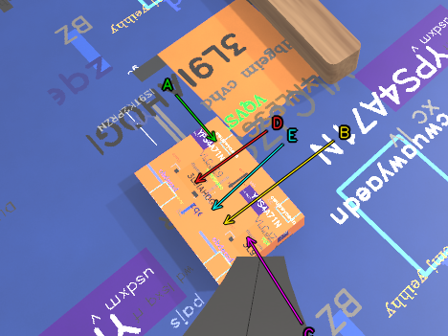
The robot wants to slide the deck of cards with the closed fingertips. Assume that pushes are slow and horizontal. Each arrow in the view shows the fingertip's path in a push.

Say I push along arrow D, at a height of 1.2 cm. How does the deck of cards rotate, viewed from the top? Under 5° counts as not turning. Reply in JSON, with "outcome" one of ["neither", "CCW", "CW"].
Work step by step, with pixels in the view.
The push goes from [266, 131] to [196, 181].
In the view, it goes mostly left.
The center of mass is at [220, 199].
The push's line passes above the center of mass.
Pushing left, above the center of mass, turns it counterclockwise.
Answer: {"outcome": "CCW"}
